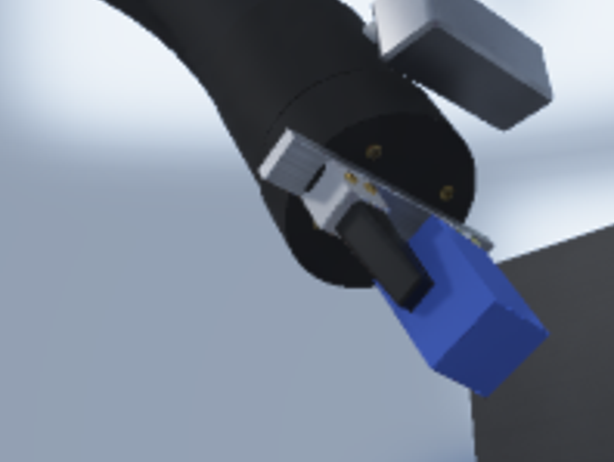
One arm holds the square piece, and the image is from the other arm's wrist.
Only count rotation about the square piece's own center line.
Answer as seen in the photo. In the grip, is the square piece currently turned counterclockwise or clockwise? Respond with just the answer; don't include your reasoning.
clockwise
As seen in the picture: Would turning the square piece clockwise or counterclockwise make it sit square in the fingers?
counterclockwise
